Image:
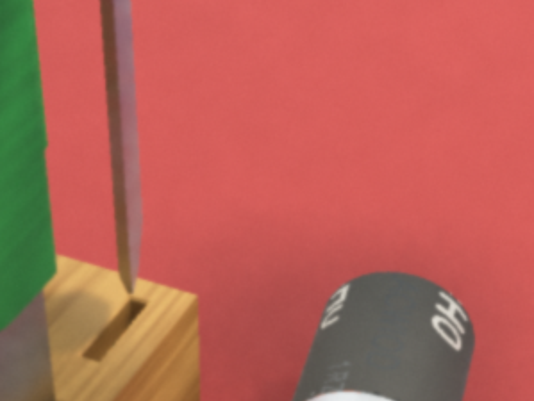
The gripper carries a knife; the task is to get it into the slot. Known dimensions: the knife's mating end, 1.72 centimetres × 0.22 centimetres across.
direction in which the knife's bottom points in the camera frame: [0.04, 0.76, 0.65]
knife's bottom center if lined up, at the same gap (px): (112, 296)
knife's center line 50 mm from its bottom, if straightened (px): (118, 40)
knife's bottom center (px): (133, 281)
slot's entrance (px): (114, 327)
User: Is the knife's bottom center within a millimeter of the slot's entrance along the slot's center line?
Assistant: no
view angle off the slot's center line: 51 degrees
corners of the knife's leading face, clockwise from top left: (132, 269), (138, 269), (133, 294), (127, 294)
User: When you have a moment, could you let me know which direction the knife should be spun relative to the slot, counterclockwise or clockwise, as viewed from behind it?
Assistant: Clockwise
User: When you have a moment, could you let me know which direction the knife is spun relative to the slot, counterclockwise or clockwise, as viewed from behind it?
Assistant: Counterclockwise
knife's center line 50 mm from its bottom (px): (118, 40)
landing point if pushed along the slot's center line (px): (135, 312)
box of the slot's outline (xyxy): [80, 296, 147, 360]
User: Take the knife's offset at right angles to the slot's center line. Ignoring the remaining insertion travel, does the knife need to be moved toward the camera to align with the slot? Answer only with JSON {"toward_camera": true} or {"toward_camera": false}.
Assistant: {"toward_camera": true}
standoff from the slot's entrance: 7.3 mm
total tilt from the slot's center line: 0 degrees
